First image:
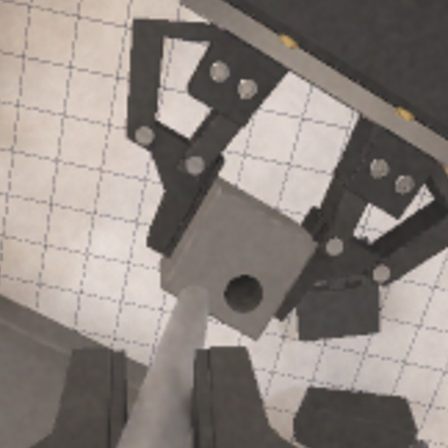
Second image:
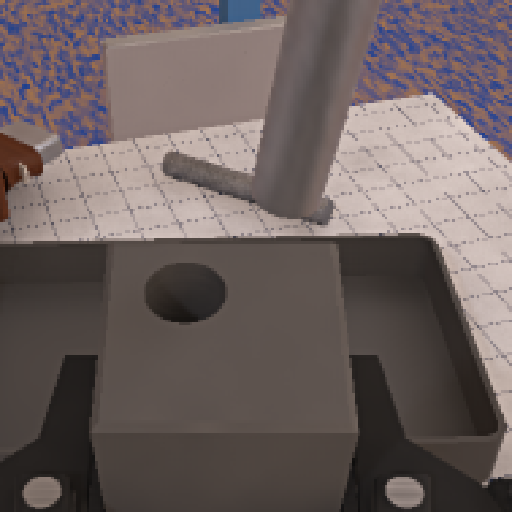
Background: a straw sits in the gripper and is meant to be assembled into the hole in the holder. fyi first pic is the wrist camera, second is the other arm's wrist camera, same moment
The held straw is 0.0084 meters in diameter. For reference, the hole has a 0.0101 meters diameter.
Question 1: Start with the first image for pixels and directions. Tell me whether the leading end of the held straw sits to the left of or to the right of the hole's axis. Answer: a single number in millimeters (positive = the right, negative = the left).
-13

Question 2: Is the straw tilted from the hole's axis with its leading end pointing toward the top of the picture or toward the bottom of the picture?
down

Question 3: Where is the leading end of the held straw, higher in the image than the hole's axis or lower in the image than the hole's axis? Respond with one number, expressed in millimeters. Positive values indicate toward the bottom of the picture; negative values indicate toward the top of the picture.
0

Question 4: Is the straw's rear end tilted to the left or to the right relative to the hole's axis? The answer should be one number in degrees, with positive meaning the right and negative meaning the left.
-5

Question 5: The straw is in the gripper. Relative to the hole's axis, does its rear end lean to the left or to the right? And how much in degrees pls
left, 5 degrees
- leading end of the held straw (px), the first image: (194, 301)
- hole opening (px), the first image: (243, 294)
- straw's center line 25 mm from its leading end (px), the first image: (189, 319)
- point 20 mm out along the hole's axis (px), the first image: (252, 314)
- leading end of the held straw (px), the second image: (286, 193)
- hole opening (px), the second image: (185, 292)
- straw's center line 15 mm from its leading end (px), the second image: (315, 80)
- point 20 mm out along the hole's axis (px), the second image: (180, 155)
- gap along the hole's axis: 10 mm
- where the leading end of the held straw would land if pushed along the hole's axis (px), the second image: (280, 256)
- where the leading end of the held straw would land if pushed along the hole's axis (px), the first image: (192, 292)

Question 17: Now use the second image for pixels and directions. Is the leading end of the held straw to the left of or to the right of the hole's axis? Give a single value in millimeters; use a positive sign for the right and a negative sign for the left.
+12

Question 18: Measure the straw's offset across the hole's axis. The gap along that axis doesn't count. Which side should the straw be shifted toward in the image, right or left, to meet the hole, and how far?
Left, 12 mm

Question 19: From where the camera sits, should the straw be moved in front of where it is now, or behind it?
in front

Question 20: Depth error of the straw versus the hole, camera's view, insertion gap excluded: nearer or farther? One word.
farther
